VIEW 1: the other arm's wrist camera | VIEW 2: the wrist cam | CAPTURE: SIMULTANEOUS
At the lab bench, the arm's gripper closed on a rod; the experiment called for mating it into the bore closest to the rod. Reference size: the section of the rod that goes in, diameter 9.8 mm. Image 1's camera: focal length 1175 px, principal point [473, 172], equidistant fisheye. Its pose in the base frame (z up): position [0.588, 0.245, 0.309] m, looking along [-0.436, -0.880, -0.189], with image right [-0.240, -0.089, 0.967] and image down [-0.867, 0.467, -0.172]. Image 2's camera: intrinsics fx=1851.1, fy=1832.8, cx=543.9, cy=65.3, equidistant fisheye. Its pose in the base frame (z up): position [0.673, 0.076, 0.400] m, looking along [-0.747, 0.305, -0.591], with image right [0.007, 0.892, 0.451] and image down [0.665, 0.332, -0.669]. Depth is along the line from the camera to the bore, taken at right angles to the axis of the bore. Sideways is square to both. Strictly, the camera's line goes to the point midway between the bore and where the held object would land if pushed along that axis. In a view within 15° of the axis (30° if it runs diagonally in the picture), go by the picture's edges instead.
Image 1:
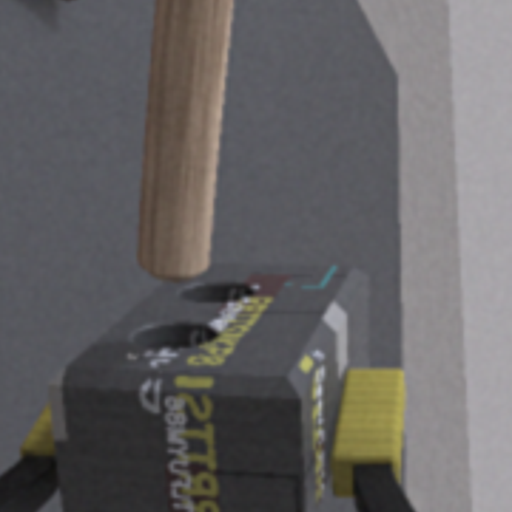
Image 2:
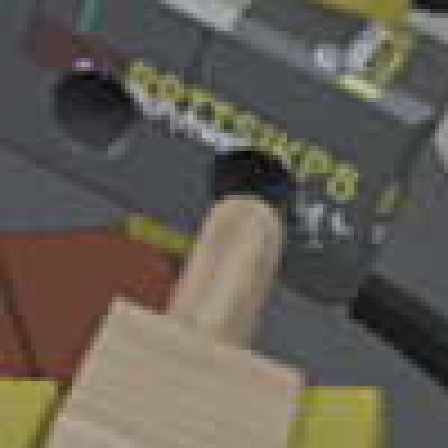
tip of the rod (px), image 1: [172, 272]
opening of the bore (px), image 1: [174, 334]
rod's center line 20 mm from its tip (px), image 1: [182, 132]
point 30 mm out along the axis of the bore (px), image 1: [165, 121]
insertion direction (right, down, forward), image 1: [-0.01, 0.99, 0.17]
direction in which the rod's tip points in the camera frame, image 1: [-0.15, 0.94, 0.30]
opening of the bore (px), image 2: [251, 191]
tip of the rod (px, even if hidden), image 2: [245, 228]
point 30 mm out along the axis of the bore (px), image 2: [168, 304]
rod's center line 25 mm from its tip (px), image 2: [213, 314]
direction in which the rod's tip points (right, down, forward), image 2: [-0.01, -0.30, 0.95]
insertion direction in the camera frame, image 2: [0.18, -0.37, 0.91]
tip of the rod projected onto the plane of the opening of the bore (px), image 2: [270, 194]
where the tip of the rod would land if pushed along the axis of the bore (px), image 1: [176, 340]
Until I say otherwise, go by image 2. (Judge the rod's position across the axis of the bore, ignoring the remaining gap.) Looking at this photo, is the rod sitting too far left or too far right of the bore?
It's sitting too far right.
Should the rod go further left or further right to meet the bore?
left
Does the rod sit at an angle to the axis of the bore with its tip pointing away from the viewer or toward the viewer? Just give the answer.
away
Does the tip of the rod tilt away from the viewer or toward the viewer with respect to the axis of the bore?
away
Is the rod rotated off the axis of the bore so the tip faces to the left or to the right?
left
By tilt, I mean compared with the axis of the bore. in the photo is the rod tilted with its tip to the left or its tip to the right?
left
